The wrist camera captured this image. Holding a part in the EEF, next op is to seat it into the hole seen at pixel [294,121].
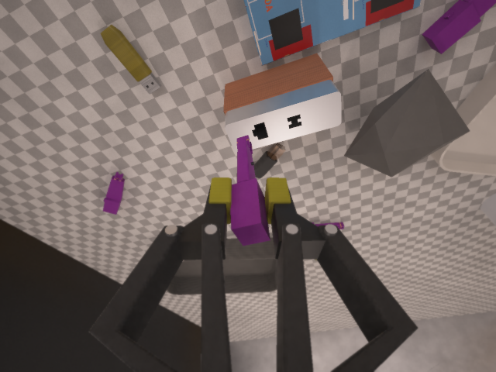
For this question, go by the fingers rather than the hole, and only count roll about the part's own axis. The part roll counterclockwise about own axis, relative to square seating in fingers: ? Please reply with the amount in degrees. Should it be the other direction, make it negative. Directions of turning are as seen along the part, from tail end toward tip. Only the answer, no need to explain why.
19
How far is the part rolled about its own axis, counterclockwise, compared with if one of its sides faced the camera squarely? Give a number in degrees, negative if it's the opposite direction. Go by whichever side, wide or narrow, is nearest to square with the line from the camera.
15
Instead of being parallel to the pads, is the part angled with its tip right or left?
left
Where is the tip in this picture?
(244, 141)
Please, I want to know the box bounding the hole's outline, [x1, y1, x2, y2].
[287, 114, 301, 128]
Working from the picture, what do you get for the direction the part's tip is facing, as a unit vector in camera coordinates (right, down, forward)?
[-0.05, -0.77, 0.64]
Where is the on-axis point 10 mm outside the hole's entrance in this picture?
(297, 130)
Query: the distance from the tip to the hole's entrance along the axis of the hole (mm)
17.2 mm
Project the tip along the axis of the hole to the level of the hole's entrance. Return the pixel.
(243, 125)
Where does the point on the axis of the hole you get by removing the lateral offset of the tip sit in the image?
(299, 136)
